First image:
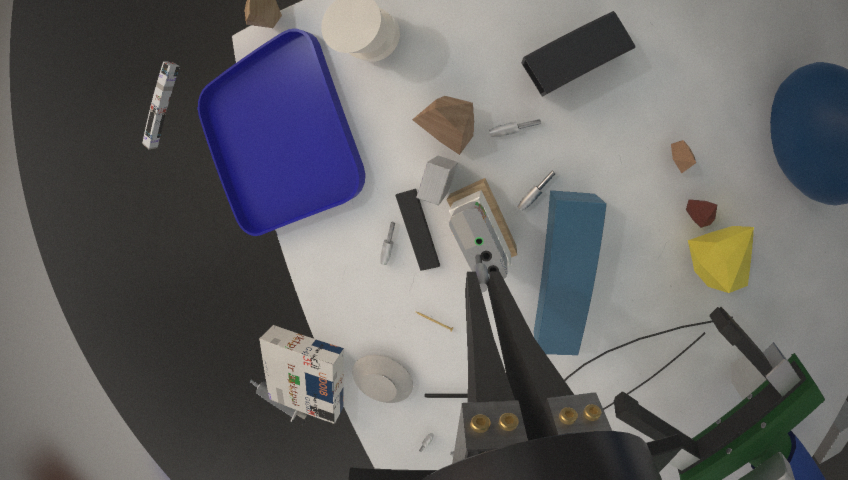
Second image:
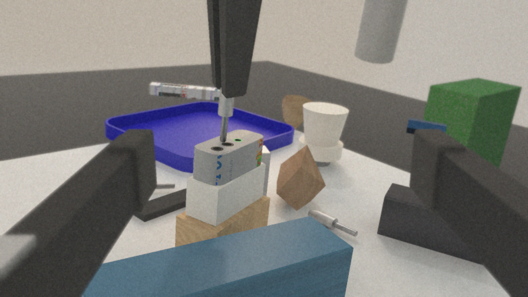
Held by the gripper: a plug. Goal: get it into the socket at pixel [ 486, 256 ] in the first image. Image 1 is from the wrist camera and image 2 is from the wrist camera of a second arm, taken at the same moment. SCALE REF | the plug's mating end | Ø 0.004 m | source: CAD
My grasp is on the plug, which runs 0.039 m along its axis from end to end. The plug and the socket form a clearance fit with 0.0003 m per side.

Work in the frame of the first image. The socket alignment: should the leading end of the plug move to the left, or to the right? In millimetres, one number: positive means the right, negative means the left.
5.0

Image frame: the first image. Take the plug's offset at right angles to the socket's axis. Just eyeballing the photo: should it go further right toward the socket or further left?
It should go further right.

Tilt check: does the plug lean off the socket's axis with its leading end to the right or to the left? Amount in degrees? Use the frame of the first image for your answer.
left, 7 deg

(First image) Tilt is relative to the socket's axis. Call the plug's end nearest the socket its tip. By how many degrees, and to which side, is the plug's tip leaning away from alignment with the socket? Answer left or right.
7 degrees, left

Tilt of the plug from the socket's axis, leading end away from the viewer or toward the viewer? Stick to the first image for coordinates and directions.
toward

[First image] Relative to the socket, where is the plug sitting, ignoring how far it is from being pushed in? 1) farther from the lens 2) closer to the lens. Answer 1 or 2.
1
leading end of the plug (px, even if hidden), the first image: (478, 256)
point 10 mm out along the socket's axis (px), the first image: (485, 262)
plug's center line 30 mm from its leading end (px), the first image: (481, 279)
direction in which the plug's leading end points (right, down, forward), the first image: [0.06, -0.39, 0.92]
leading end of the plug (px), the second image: (222, 141)
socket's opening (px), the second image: (227, 144)
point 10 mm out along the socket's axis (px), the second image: (228, 128)
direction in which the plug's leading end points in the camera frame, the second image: [-0.12, 0.88, 0.46]
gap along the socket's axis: 0.3 mm
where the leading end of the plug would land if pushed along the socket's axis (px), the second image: (222, 141)
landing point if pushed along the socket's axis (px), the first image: (478, 256)
